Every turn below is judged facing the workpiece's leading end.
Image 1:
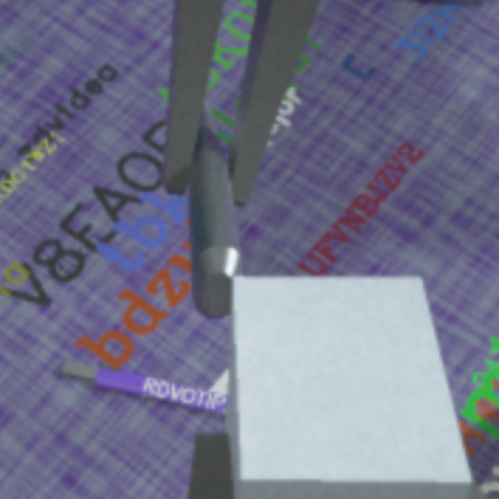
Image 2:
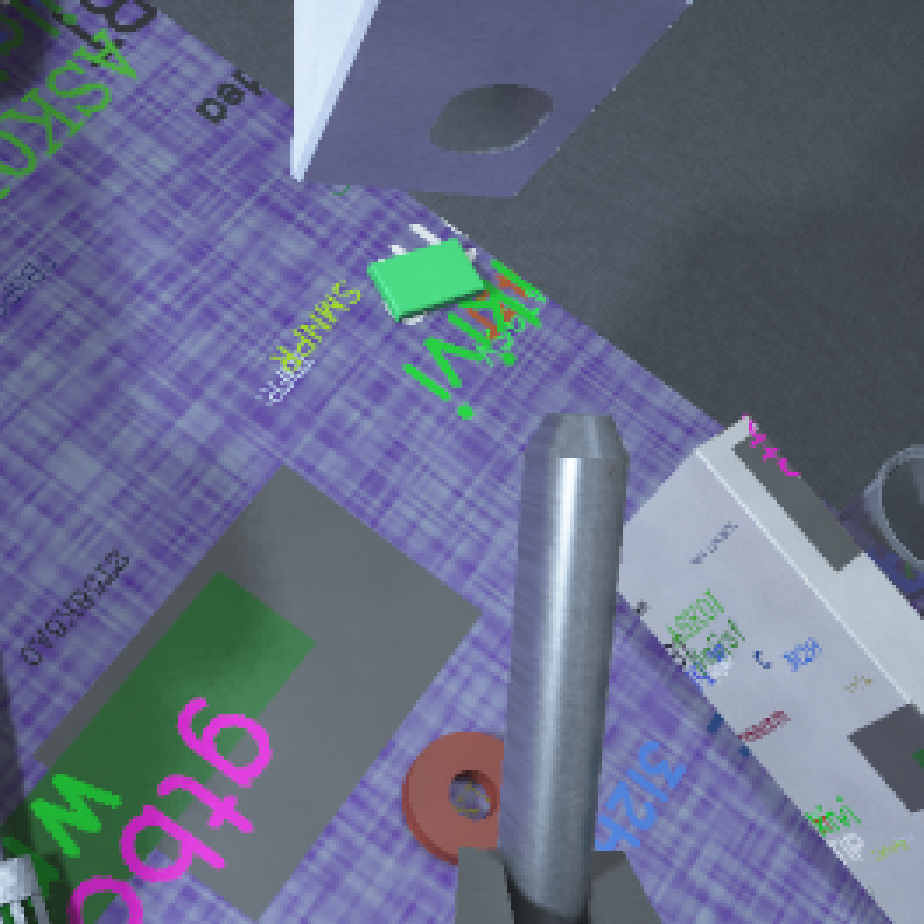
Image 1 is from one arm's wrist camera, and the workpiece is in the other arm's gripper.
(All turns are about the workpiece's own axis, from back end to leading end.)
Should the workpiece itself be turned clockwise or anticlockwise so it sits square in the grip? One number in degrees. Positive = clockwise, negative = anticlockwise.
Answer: 9
